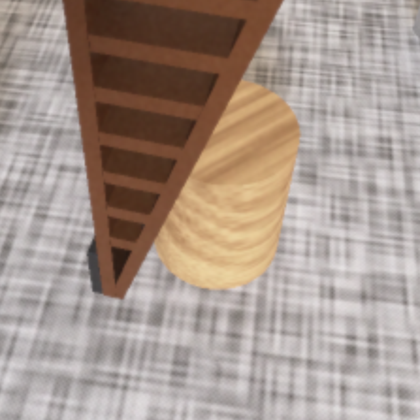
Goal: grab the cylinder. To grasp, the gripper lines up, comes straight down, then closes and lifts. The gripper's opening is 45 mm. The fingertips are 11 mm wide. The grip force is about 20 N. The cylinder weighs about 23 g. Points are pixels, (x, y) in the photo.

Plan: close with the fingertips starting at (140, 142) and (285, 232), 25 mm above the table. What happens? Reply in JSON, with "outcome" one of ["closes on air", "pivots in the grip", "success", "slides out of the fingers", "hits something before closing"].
{"outcome": "success"}
